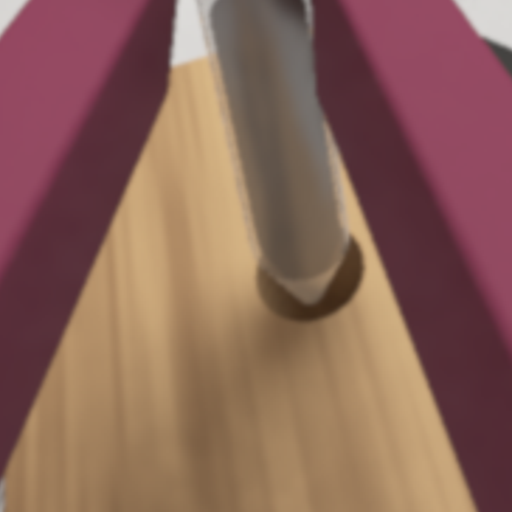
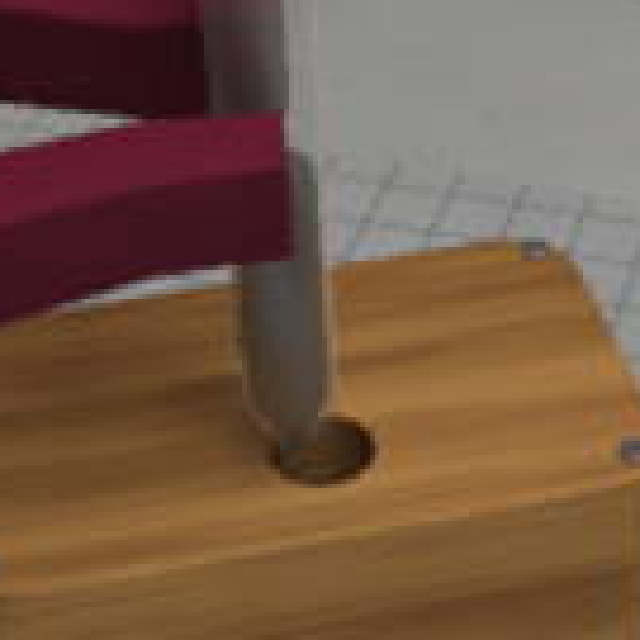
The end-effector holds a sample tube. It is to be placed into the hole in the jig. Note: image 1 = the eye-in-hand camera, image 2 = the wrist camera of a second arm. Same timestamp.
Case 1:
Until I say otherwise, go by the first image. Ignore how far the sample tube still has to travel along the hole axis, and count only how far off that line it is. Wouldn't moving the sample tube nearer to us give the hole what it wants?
No
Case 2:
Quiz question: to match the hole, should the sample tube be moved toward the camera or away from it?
Away from it
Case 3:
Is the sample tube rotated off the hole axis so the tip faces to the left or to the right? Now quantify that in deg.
left, 5°
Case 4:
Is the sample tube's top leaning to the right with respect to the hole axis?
yes
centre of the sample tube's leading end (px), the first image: (310, 292)
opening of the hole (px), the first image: (309, 269)
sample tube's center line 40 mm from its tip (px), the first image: (269, 72)
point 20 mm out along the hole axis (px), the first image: (277, 170)
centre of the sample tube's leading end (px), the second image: (295, 449)
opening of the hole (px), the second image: (321, 450)
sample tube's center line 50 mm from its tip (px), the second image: (270, 170)
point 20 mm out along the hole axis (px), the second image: (313, 339)
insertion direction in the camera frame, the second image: [0.04, 0.76, 0.65]
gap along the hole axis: 0 mm
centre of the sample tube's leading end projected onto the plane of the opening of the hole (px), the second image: (295, 451)
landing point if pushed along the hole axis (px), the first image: (310, 294)
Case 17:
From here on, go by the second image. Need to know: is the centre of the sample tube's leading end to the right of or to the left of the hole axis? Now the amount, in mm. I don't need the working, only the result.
left, 4 mm
